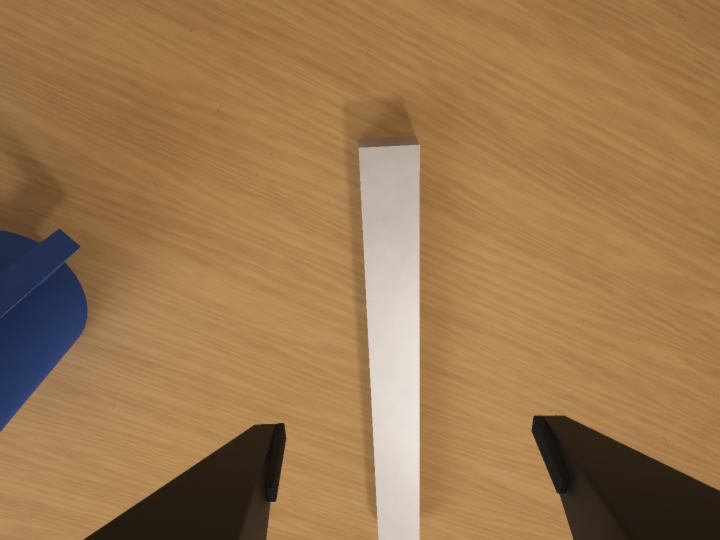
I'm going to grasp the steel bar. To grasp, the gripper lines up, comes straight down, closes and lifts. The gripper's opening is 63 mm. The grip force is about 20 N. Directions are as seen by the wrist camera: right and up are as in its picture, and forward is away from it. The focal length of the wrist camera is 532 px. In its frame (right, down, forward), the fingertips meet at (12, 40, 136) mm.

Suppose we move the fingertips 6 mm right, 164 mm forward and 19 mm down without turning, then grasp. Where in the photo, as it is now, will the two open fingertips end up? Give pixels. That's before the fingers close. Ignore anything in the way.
(337, 377) and (448, 373)

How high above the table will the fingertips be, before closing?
8 mm

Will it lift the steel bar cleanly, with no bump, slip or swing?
Yes
